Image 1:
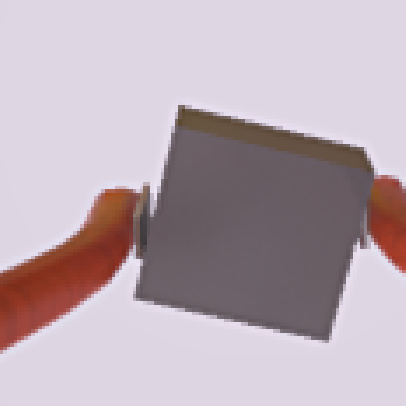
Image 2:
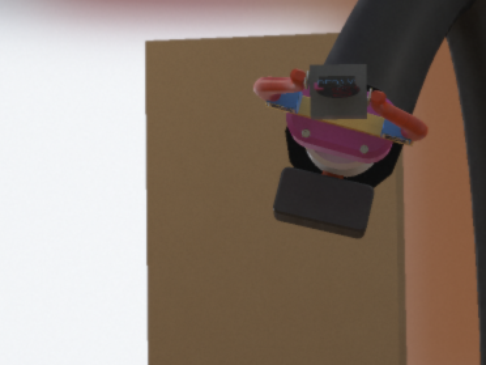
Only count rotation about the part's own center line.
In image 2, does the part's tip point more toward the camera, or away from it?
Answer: toward

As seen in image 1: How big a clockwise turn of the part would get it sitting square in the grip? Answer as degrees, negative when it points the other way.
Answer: -16

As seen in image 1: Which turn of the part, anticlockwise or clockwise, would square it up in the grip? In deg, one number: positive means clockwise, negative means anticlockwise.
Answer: -16

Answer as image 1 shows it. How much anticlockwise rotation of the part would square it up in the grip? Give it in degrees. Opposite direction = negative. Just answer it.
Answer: 16

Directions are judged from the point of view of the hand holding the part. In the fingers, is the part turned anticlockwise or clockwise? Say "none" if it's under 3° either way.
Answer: clockwise
